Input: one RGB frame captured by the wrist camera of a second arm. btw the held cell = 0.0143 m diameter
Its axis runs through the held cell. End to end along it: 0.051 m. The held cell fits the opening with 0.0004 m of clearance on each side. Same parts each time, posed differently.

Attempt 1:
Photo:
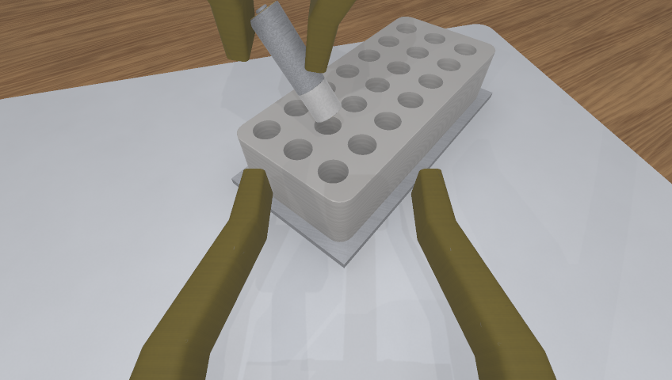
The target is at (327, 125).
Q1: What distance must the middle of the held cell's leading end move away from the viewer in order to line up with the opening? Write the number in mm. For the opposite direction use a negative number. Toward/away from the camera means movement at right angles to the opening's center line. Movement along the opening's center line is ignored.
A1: +14
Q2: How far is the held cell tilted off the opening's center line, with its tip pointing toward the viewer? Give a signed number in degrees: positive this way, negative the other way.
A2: +19
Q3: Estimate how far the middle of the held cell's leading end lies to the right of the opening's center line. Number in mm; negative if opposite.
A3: +1
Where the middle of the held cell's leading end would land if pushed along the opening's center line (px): (330, 143)

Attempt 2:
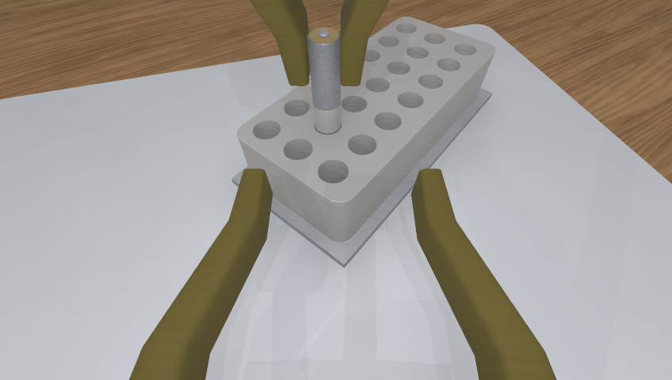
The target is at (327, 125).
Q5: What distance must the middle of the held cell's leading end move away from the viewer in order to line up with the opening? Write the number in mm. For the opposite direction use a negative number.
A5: 0
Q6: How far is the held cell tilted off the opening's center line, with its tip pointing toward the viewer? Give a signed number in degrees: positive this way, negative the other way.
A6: 0
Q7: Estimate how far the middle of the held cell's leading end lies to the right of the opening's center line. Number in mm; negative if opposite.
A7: 0
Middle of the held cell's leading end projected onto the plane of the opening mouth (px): (327, 125)

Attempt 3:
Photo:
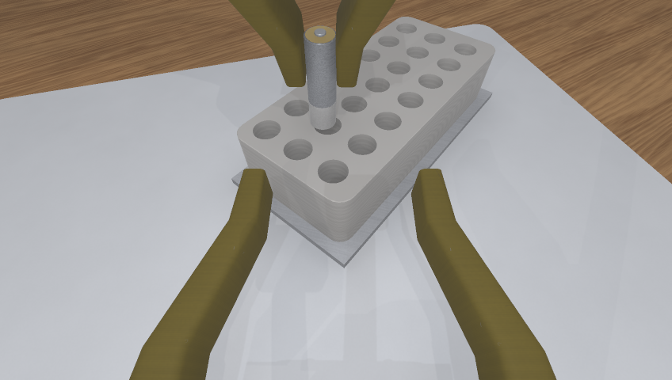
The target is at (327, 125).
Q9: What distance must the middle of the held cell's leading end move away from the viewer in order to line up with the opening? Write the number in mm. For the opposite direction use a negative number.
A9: -3
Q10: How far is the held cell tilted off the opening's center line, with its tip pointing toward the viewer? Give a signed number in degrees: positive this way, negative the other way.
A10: -3
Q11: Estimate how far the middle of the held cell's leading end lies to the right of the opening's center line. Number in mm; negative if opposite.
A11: -3
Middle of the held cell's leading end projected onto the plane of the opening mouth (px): (323, 121)

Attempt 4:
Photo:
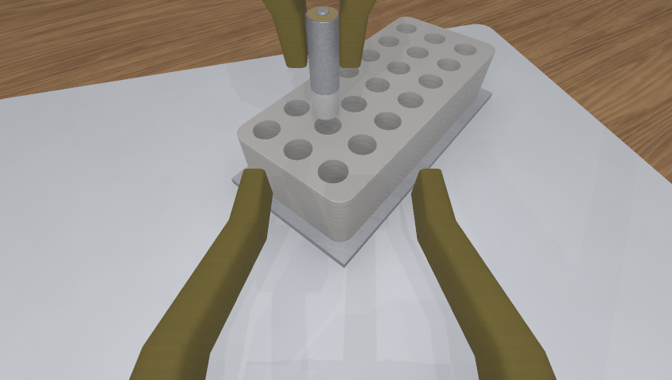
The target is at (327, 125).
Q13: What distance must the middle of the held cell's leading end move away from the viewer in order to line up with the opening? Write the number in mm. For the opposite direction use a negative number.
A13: -1
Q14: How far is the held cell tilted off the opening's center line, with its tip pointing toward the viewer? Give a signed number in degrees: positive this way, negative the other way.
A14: 0
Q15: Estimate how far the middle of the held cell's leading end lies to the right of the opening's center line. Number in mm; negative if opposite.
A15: -1
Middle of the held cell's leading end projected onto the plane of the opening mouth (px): (326, 123)

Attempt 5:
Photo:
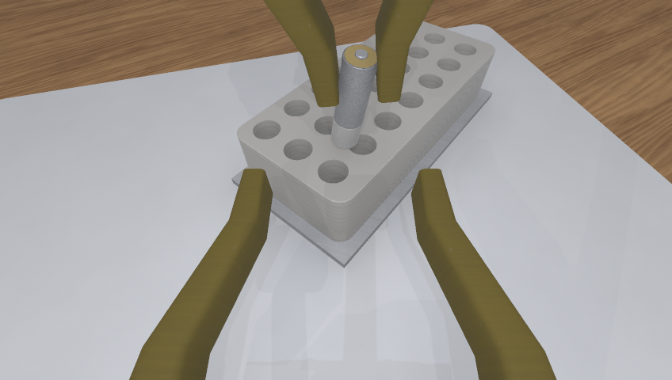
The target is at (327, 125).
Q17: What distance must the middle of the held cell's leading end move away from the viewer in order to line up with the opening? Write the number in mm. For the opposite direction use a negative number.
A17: +13
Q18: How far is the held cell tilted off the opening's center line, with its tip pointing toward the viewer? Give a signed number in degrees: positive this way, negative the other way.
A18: -8
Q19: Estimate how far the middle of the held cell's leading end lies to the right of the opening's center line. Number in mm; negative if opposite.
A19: +9
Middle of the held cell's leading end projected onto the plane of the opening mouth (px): (344, 141)

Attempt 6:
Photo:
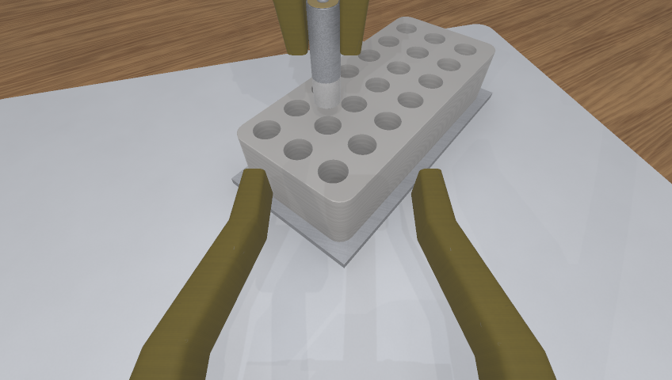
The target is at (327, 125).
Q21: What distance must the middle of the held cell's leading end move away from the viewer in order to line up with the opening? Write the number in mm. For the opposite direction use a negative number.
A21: -7
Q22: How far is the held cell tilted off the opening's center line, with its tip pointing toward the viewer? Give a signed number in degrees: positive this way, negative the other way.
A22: 0
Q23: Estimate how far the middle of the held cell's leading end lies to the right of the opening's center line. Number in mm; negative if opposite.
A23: 0
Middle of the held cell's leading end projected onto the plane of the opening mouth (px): (327, 116)

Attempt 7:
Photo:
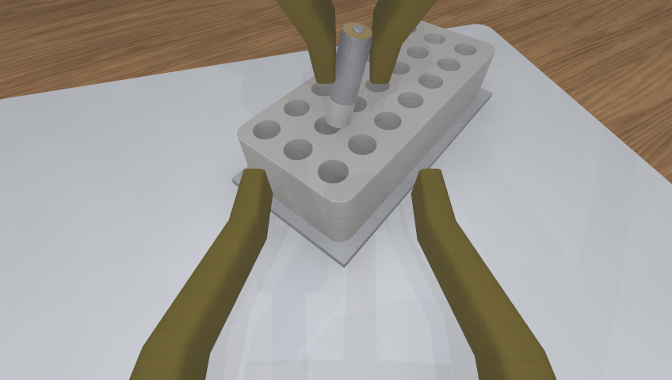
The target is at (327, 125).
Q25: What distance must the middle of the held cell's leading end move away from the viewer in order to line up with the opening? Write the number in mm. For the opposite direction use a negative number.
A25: -3
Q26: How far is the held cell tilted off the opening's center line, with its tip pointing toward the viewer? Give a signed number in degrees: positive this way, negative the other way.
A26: -1
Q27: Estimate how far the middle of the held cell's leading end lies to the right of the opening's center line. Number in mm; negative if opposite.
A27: +5
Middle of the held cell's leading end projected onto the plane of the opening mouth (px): (337, 121)
